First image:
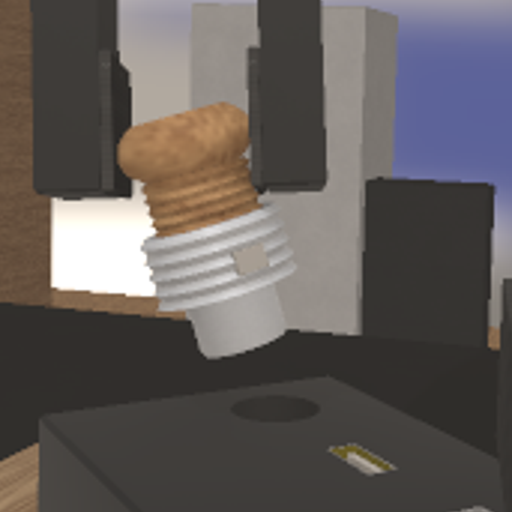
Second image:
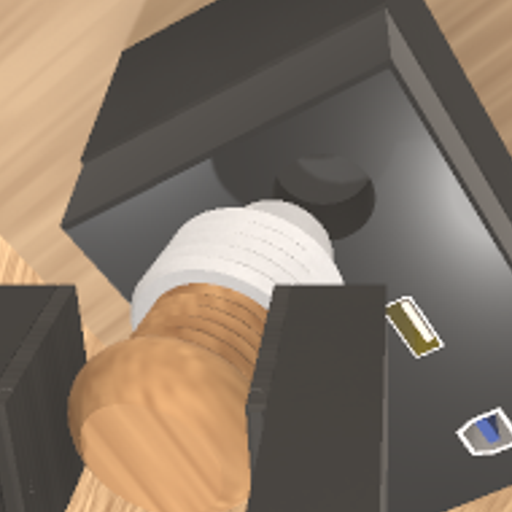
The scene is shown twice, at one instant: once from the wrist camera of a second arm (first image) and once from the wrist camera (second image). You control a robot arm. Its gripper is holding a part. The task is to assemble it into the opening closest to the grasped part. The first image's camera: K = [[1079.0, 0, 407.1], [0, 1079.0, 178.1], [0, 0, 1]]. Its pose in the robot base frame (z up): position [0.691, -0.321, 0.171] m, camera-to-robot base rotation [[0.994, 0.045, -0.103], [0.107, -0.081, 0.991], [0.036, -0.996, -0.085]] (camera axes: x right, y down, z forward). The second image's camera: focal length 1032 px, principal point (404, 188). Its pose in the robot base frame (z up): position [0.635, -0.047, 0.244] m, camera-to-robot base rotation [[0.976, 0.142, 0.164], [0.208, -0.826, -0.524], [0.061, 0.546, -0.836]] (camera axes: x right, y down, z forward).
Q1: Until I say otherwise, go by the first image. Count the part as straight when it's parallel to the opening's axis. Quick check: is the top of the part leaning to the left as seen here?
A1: Yes.
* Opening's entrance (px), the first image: (275, 408)
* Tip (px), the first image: (245, 342)
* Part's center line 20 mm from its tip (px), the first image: (213, 235)
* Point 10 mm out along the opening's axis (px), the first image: (277, 354)
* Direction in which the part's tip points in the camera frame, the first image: [0.27, 0.96, 0.10]
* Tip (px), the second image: (282, 244)
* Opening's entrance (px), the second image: (323, 199)
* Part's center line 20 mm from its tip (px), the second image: (228, 332)
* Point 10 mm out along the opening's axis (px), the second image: (322, 237)
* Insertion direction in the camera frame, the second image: [-0.06, -0.55, 0.84]
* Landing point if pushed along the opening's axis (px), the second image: (285, 198)
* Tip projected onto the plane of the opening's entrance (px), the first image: (243, 407)
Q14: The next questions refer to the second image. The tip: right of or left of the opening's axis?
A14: Left
